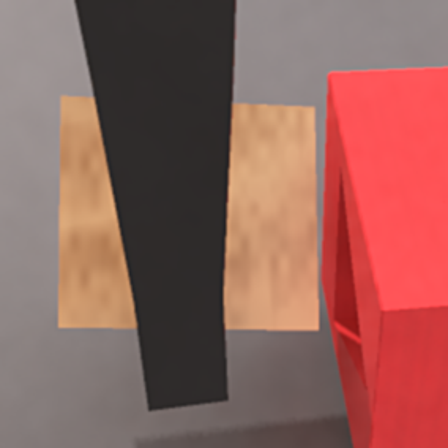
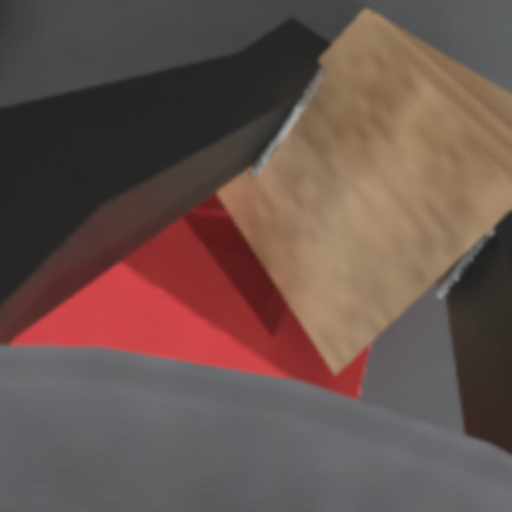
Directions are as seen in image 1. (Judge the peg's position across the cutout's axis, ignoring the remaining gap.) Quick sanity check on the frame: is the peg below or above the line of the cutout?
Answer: Above
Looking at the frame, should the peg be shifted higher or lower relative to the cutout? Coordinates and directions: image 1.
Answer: Lower
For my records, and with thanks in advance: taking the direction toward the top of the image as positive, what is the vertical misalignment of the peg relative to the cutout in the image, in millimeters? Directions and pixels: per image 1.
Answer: +11 mm
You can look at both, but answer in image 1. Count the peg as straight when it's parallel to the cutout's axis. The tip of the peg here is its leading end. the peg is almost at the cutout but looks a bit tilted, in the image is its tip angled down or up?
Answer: its tip is angled down.
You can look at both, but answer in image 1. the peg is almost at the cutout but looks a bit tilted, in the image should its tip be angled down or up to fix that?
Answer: its tip should be angled up.
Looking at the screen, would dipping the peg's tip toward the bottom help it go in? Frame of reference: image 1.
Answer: No
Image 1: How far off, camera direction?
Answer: 5 mm too far from the camera.
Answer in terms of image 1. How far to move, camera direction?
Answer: 5 mm toward the camera.
